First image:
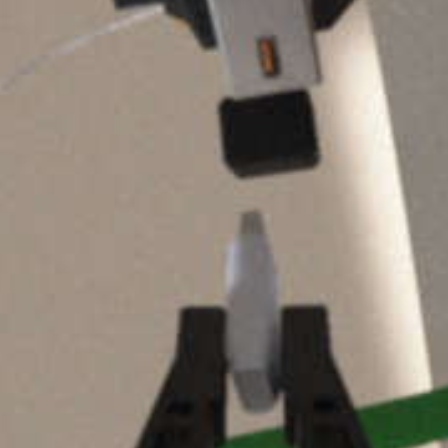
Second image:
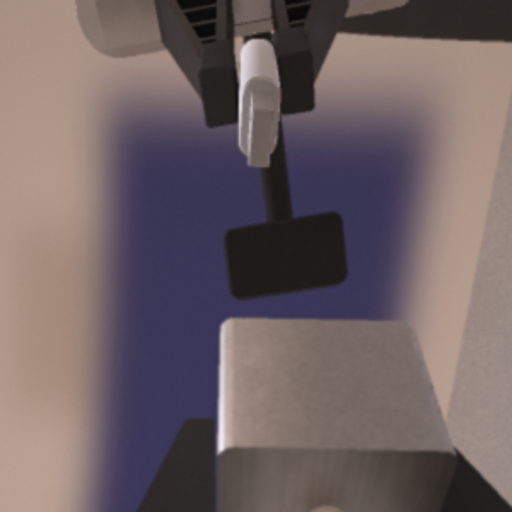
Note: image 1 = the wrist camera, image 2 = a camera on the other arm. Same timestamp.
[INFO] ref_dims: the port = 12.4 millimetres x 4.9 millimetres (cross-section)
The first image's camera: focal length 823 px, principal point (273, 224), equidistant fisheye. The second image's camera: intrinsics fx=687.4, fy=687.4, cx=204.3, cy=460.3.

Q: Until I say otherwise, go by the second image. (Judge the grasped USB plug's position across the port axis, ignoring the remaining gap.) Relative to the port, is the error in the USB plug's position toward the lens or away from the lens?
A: Toward the lens

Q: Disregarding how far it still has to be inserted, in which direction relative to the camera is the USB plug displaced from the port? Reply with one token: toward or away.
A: toward

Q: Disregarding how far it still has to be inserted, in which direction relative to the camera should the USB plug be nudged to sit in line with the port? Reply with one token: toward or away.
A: away

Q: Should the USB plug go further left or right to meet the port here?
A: right

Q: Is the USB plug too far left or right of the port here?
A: left
